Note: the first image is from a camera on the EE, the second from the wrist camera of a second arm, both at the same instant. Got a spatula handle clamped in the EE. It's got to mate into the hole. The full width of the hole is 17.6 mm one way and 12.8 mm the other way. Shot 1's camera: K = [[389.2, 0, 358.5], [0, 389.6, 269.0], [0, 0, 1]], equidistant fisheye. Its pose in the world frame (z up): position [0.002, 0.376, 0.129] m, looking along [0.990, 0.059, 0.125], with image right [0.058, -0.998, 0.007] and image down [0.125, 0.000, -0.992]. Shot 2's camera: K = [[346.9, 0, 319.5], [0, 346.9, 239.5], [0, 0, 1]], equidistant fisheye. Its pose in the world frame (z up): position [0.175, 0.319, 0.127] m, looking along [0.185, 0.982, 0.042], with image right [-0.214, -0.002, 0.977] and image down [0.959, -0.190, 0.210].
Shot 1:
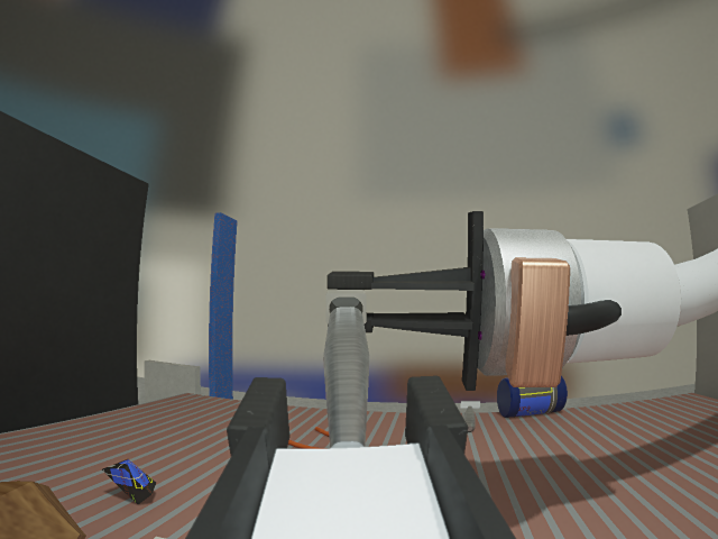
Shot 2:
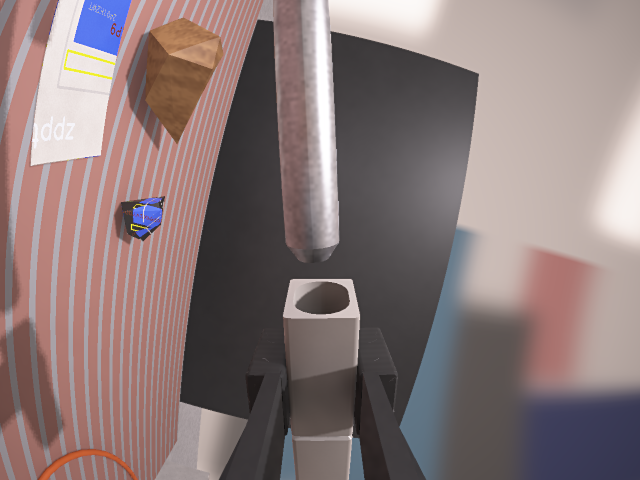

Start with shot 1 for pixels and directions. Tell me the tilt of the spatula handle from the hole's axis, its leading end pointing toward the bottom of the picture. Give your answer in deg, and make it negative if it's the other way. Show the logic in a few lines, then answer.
Leading end at (346, 316)
50 mm back along its center line: (346, 350)
If it were straight, that would be at (346, 345)
The difference has a component of 5.2 px toward the bottom of the picture
At about 2.6 px/mm, that's 5.2 / 2.6 = 2.0 mm
Its tail end leans asin(2.0 / 50) = 2° that way, so its leading end points toward the top of the picture
=> -2

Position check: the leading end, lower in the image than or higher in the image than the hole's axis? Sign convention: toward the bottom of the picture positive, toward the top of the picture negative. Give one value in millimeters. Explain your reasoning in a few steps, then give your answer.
Leading end at (346, 316), hole at (346, 308)
Gap along the axis ≈ 10.0 mm
Pushed straight in, it lands at (346, 312)
Its miss has a component of 3.3 px toward the bottom of the picture
Scale that way ≈ 1.9 px/mm
Offset = 3.3 / 1.9 = 1.7 mm
=> 1.7

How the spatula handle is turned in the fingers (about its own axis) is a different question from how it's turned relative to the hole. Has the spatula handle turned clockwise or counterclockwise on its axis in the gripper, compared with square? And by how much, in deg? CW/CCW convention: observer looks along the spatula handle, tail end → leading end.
Counterclockwise, 2 degrees
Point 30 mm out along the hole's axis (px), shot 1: (346, 322)
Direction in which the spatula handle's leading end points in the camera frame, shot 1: [-0.03, -0.14, 0.99]
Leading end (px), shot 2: (313, 255)
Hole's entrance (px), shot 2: (321, 296)
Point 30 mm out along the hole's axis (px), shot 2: (320, 163)
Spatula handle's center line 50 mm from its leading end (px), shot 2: (301, 25)
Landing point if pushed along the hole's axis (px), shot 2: (313, 296)

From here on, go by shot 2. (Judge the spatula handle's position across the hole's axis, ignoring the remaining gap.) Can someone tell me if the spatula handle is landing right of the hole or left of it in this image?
It's landing left of it.

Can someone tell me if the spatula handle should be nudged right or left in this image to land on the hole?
It should be nudged right.
